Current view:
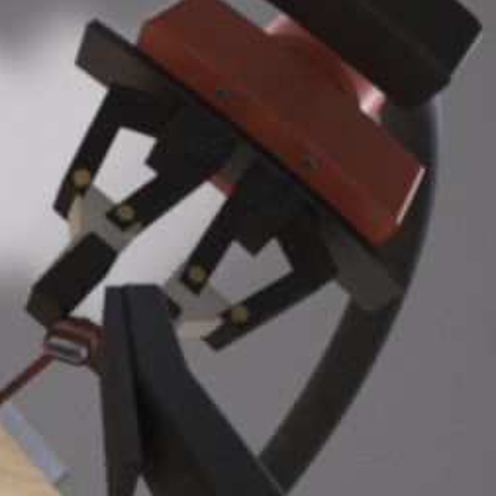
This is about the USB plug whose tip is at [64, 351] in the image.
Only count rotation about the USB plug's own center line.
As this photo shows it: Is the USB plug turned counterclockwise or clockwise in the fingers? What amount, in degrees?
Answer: counterclockwise, 24 degrees
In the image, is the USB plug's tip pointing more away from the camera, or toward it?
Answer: toward
